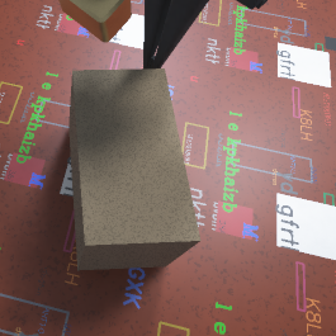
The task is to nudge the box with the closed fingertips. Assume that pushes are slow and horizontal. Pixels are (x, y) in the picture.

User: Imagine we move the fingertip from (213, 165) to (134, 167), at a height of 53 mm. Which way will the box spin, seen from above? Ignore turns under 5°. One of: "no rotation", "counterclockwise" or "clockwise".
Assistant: no rotation
